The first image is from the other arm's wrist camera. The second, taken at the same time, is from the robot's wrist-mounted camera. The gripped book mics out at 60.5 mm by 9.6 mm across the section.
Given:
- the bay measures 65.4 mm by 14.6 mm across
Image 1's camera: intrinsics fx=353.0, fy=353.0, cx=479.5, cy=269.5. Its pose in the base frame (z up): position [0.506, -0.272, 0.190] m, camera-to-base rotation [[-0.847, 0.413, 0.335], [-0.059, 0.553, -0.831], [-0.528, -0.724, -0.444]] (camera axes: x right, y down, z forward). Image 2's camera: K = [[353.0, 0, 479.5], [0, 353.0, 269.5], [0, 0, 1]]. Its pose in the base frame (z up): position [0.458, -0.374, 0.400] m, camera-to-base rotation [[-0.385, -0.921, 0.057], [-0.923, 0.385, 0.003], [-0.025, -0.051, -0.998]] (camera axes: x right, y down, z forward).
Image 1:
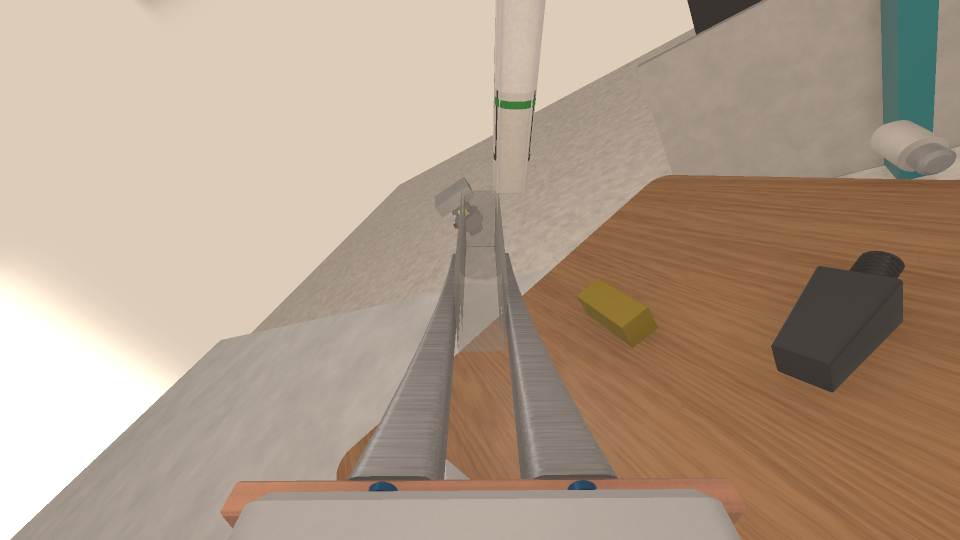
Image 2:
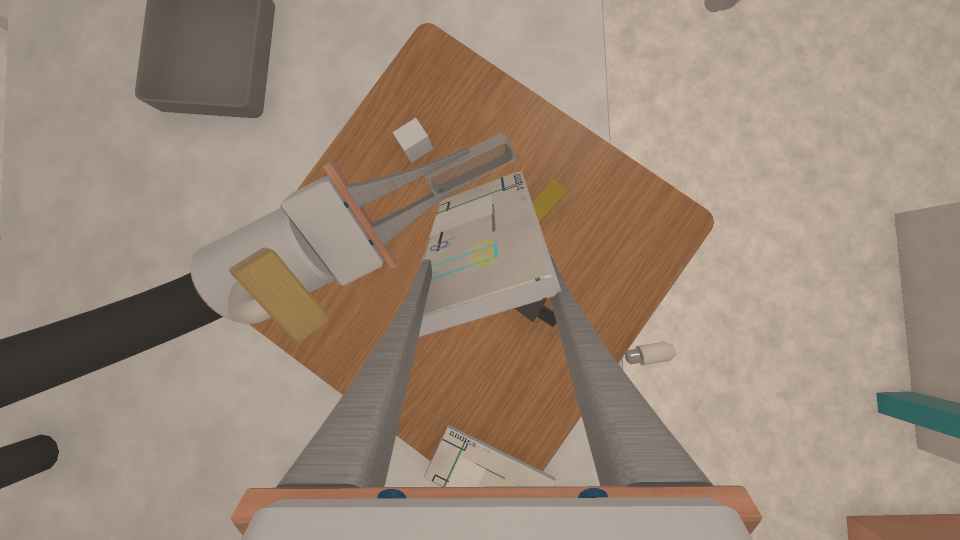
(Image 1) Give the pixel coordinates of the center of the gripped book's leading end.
(507, 144)
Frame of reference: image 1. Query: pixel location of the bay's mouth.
(480, 226)
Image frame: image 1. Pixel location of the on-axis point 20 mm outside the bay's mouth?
(479, 178)
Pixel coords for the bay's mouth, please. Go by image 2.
(471, 169)
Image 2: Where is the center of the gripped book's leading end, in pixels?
(481, 192)
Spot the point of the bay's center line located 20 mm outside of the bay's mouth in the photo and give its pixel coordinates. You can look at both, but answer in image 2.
(474, 175)
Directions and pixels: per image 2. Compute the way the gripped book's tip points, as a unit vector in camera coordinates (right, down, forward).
[0.01, -0.52, 0.86]
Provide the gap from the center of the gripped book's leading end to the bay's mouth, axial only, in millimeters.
32.1
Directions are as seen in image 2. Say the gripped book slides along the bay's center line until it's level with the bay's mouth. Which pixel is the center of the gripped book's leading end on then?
(475, 181)
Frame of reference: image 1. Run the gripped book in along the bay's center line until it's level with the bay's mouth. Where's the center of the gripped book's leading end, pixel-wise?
(504, 227)
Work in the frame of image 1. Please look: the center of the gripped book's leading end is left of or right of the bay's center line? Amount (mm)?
9.4 mm right
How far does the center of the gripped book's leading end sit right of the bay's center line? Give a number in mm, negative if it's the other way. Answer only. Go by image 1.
9.4
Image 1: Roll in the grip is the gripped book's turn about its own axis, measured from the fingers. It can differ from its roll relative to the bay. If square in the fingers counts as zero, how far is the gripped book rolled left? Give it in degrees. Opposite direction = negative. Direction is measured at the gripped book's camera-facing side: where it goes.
-20
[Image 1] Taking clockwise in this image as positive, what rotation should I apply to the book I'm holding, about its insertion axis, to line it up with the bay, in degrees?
-2°
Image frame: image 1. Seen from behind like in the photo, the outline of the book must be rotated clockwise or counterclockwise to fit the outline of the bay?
counterclockwise
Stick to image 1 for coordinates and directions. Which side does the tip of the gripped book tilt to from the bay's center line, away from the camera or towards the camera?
Away
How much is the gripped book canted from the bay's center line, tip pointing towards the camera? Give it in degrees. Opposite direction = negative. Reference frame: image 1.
-8
